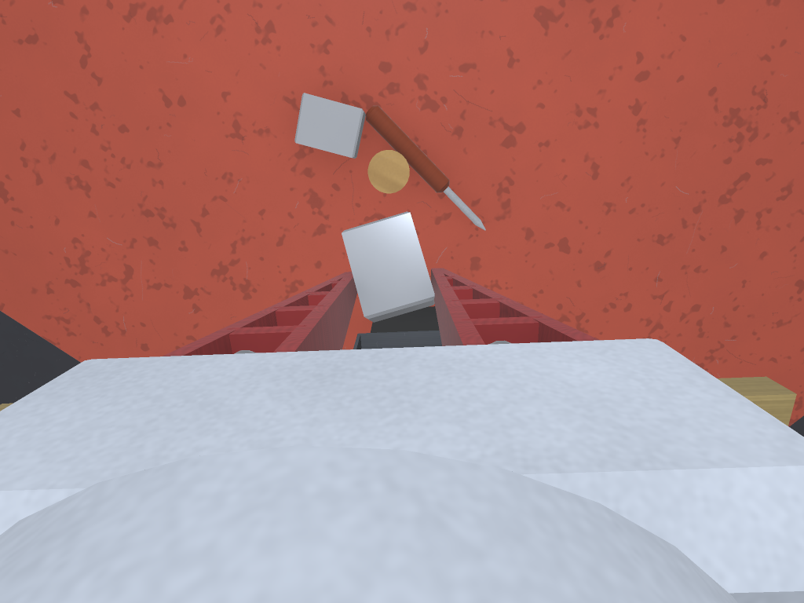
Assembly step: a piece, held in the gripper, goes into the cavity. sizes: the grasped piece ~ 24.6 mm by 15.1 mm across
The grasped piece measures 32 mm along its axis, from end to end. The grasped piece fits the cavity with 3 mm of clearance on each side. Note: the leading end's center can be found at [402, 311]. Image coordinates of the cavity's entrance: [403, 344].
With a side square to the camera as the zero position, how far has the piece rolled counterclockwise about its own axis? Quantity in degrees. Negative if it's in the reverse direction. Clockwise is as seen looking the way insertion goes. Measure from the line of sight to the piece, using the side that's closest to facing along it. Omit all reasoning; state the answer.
-3

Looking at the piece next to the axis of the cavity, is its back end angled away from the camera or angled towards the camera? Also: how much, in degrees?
away, 27°

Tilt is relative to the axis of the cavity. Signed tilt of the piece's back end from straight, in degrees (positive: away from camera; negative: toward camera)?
+27°

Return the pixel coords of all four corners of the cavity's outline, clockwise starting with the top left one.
[360, 334], [446, 330], [452, 356], [353, 359]

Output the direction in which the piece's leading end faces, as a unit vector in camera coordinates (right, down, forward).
[0.27, 0.95, -0.15]

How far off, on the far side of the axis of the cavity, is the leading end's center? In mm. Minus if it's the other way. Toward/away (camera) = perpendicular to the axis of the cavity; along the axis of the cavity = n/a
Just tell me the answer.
9.5

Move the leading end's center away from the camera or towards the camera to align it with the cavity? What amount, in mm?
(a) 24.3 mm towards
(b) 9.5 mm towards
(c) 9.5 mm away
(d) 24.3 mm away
b

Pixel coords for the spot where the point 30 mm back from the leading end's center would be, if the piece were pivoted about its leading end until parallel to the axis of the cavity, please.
[398, 225]

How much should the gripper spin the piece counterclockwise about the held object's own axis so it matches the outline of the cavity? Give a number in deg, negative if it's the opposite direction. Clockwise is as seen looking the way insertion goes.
0

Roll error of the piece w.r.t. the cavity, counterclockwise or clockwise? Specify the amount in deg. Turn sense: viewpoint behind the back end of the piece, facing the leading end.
0°

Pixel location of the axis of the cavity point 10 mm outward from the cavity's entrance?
[401, 316]

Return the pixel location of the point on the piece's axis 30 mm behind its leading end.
[379, 232]

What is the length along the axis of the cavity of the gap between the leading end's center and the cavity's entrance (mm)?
8.2 mm

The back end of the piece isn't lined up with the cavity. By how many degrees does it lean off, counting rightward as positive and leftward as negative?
-13°

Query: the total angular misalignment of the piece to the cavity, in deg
29°
